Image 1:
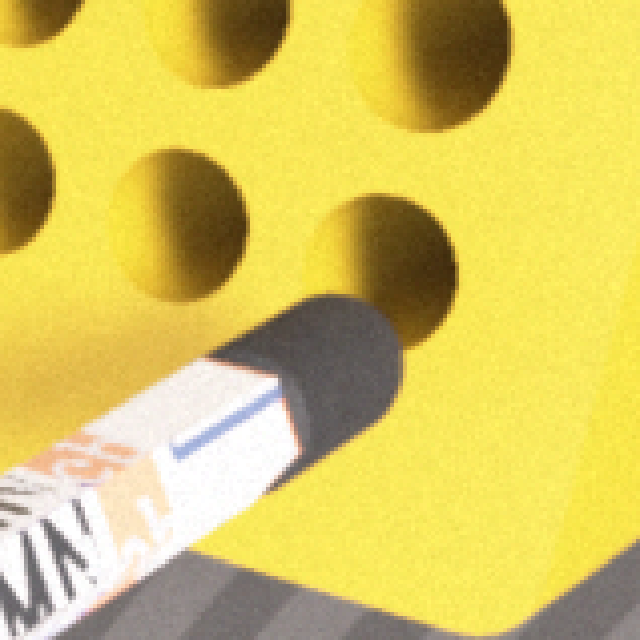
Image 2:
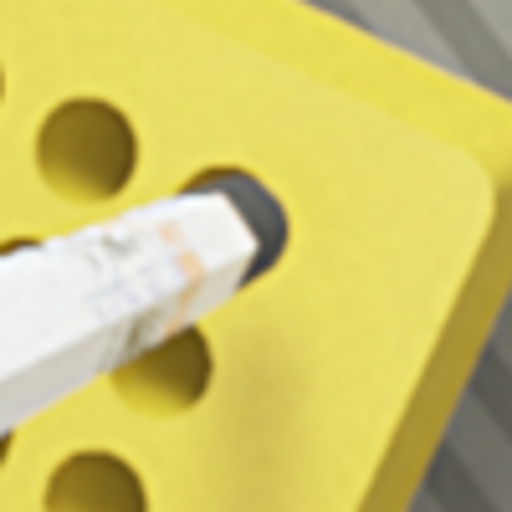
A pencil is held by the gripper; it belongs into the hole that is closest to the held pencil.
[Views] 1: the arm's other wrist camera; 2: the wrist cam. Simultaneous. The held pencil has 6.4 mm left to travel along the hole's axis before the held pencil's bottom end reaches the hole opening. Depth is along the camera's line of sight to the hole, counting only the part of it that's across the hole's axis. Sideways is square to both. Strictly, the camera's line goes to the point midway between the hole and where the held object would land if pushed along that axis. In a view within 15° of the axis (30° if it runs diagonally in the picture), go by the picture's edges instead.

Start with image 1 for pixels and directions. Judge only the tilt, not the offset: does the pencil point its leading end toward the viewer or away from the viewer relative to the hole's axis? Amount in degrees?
toward, 0.8°

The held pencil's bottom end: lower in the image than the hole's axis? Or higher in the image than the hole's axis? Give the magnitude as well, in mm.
lower, 3.3 mm

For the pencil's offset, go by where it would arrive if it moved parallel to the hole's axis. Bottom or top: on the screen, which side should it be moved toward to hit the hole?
top
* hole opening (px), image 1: [379, 275]
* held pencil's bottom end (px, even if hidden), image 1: [341, 360]
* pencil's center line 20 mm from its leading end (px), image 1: [165, 469]
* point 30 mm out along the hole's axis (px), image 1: [111, 406]
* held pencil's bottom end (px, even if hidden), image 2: [242, 228]
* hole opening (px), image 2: [224, 220]
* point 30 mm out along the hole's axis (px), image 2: [95, 266]
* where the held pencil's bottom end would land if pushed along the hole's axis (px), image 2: [265, 220]
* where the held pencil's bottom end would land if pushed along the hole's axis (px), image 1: [392, 333]
